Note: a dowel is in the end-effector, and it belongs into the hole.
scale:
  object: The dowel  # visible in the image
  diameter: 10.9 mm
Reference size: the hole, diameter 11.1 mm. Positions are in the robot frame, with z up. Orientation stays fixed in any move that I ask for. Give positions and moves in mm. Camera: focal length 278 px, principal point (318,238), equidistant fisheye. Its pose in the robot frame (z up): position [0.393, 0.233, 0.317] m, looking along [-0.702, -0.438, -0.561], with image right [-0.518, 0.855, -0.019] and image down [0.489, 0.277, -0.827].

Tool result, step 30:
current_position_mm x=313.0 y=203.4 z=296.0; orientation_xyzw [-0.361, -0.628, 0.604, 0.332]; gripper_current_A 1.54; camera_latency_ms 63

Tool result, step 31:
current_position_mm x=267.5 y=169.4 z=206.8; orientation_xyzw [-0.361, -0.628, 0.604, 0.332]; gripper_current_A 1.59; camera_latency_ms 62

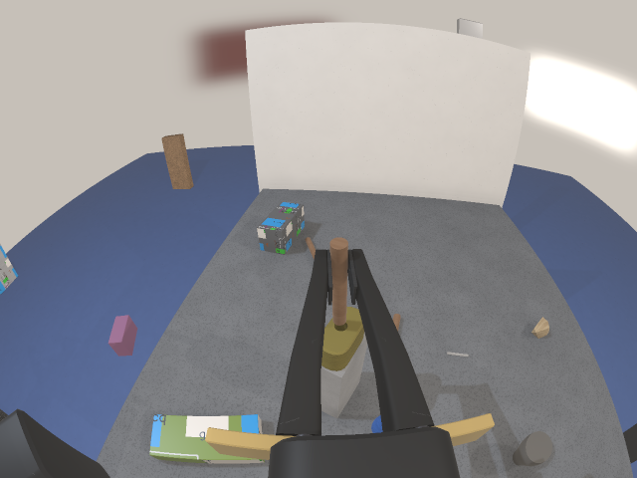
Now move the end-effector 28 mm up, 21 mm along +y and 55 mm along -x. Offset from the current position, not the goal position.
x=-55.0 y=21.0 z=28.0
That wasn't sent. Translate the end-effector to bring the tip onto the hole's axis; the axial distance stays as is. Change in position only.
x=0.2 y=1.6 z=0.0
